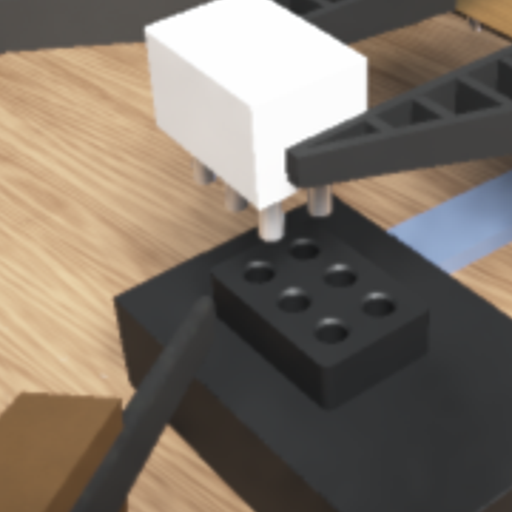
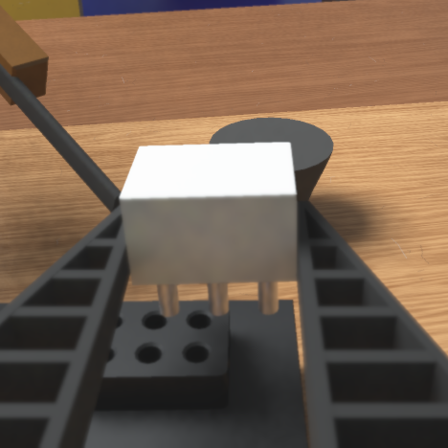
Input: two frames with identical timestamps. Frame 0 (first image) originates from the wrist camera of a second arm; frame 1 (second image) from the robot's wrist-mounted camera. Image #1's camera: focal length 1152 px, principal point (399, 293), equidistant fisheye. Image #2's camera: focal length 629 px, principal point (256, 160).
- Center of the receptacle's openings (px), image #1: (317, 288)
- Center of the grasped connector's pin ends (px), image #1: (261, 193)
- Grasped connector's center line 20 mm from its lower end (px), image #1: (255, 111)
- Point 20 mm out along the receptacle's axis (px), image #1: (314, 208)
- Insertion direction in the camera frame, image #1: [-0.01, 0.77, 0.64]
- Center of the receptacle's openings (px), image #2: (152, 335)
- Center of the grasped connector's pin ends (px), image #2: (220, 293)
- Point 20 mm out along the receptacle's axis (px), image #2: (146, 274)
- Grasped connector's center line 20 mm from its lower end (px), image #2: (215, 226)
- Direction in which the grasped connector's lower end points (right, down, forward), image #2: [0.03, 0.89, 0.45]
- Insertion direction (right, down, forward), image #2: [0.00, 0.88, 0.47]
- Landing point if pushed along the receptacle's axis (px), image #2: (221, 335)
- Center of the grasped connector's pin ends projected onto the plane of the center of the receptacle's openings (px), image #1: (265, 247)
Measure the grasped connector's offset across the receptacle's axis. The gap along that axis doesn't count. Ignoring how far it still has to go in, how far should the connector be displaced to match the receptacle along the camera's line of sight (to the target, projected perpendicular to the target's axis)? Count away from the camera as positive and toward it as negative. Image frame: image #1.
-14.8 mm
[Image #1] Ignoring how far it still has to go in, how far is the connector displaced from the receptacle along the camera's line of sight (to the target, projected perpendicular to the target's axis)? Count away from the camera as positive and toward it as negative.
+14.8 mm
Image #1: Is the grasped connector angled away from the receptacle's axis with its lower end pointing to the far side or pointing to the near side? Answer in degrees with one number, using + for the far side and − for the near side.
+2.0
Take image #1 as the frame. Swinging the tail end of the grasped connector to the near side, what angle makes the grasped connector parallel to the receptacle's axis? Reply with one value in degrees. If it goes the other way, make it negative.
-2.0
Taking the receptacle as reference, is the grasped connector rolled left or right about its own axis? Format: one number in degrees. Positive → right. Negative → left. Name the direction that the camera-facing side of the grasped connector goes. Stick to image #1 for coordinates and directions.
-1.0
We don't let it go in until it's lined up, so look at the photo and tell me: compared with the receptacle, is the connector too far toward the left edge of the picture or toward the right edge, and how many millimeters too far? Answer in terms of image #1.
Toward the left edge, 10.4 mm
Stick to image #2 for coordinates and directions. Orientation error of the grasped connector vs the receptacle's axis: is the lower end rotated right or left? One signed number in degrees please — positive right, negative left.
+1.5
